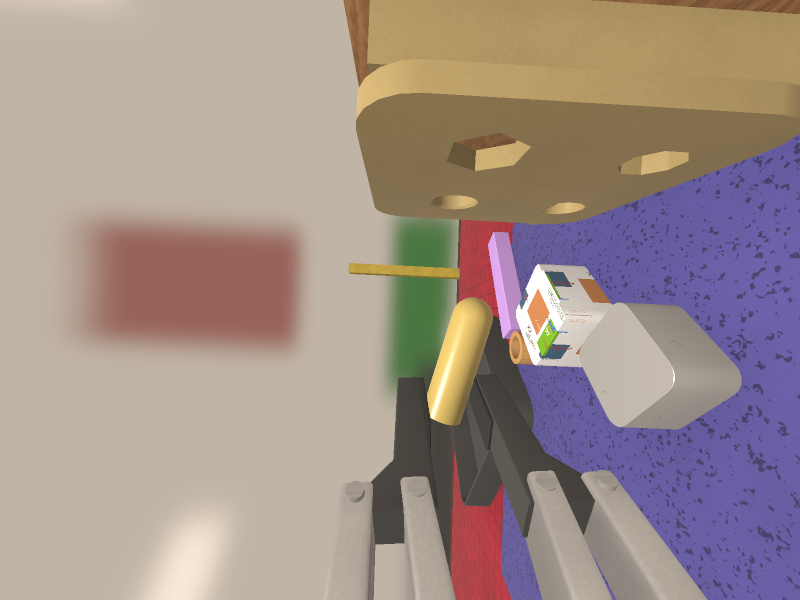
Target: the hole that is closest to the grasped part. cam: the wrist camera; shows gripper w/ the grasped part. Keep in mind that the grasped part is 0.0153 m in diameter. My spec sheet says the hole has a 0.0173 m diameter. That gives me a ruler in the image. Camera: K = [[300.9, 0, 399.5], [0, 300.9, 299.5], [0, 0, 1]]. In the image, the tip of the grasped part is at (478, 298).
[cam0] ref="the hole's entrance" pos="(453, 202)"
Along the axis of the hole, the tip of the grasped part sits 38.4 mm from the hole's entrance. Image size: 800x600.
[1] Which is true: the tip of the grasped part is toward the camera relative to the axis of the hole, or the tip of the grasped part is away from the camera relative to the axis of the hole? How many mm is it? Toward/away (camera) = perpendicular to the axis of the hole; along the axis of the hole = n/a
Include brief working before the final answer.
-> Leading end at (478, 298), hole at (453, 202)
Gap along the axis ≈ 38.4 mm
Pushed straight in, it lands at (483, 198)
Its miss has a component of 4.4 px toward the camera
Scale that way ≈ 0.77 px/mm
Offset = 4.4 / 0.77 = 5.7 mm
So: 5.7 mm toward
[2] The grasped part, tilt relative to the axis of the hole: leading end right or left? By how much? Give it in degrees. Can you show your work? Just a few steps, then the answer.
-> Leading end at (478, 298)
30 mm back along its center line: (454, 372)
If it were straight, that would be at (473, 375)
The difference has a component of 19.1 px left
At about 2.64 px/mm, that's 19.1 / 2.64 = 7.2 mm
Its back end leans asin(7.2 / 30) = 14° that way, so its leading end points right
So: 14° right
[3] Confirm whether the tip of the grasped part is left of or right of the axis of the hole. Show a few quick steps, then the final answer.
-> Leading end at (478, 298), hole at (453, 202)
Gap along the axis ≈ 38.4 mm
Pushed straight in, it lands at (483, 198)
Its miss has a component of 30.0 px right
Scale that way ≈ 2.59 px/mm
Offset = 30.0 / 2.59 = 11.6 mm
So: Right
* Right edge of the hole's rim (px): (475, 202)
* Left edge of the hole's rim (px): (432, 203)
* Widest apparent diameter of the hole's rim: 43 px
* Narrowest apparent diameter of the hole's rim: 12 px
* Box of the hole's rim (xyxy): [432, 196, 475, 208]
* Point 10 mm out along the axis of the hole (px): (452, 227)
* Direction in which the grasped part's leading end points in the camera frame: [0.29, -0.96, -0.04]
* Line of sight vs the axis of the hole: 74°
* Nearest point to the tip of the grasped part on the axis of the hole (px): (448, 296)
